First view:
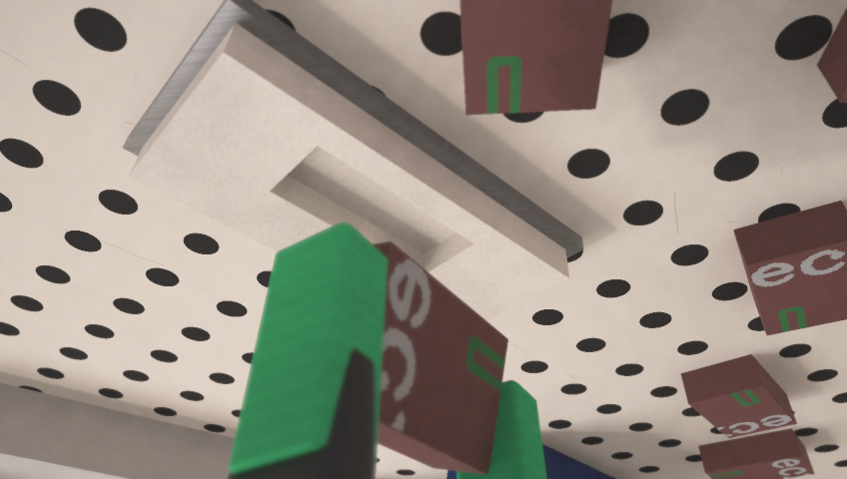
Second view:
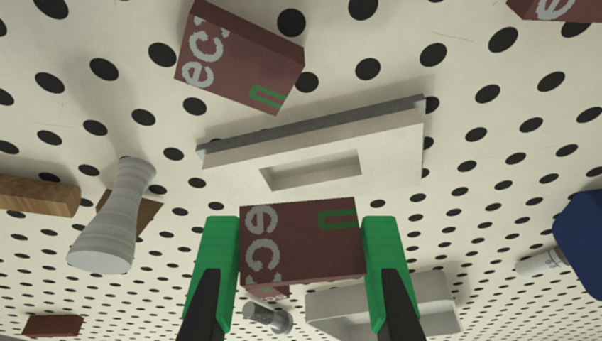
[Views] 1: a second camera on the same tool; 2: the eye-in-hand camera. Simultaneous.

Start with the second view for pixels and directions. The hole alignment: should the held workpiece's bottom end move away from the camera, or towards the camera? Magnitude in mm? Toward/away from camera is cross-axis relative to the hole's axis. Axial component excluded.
19.8 mm away
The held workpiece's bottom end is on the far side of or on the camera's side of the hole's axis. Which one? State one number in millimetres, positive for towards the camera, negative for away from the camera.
19.8
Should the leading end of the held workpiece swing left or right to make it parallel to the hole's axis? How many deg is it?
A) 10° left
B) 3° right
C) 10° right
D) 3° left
B
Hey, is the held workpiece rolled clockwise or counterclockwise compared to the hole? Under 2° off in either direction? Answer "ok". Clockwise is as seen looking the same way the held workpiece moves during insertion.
clockwise
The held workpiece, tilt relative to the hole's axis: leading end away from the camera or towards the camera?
towards
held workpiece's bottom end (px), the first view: [429, 297]
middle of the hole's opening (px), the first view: [376, 218]
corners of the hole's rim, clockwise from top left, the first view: [269, 191], [317, 145], [474, 243], [422, 275]
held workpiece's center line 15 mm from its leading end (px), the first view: [410, 384]
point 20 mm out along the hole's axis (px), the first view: [367, 293]
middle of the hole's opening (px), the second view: [311, 171]
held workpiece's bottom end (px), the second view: [297, 206]
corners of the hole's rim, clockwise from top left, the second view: [258, 168], [357, 148], [362, 174], [271, 191]
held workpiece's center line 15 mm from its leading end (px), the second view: [301, 251]
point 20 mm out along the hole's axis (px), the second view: [313, 209]
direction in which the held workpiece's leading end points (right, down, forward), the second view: [-0.09, -0.90, 0.44]
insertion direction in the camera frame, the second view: [-0.03, -0.77, 0.64]
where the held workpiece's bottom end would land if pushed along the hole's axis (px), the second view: [295, 141]
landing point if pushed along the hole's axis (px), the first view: [434, 168]
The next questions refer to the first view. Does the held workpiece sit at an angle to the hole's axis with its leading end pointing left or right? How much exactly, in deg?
8° right
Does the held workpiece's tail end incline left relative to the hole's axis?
yes
